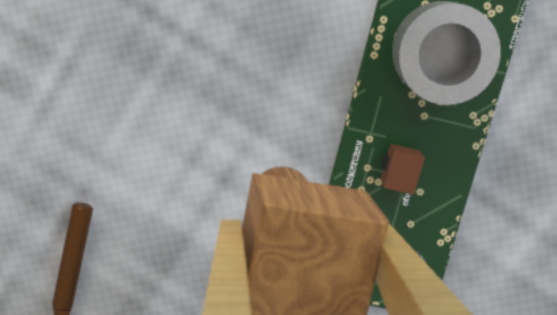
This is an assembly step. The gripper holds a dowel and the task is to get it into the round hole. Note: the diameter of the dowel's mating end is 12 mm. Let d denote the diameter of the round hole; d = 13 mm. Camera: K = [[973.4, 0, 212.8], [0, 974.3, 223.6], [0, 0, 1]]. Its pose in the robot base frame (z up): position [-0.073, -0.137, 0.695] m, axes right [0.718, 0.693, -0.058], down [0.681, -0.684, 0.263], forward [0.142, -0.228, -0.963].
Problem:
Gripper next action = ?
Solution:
Tilt the dowel's tail end 6° to the left, pivoting on its leading end. Move the dowel 35.1 mm to the right and 23.9 mm toward the top of the picture. Then push it straight in.
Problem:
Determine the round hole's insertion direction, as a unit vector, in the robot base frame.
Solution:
[0.00, 0.00, -1.00]
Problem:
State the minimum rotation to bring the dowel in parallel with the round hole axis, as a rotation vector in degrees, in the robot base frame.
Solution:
[3, -5, 0]
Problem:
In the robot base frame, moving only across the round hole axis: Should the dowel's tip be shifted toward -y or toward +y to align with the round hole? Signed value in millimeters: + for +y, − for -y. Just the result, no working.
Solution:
41.6
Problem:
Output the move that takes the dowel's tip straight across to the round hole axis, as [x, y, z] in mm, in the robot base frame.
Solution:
[8.6, 41.6, 0.0]
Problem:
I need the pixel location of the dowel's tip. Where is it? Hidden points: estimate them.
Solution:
(280, 197)
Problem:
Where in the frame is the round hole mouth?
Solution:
(449, 54)
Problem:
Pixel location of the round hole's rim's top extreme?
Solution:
(451, 23)
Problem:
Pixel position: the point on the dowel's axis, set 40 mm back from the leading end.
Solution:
(311, 267)
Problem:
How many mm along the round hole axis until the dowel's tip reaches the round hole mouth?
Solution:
Hard to tell from nearly end-on: probably 13 to 35 mm. A look from the side would help.
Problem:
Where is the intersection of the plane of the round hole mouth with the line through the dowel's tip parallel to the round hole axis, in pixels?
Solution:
(279, 165)
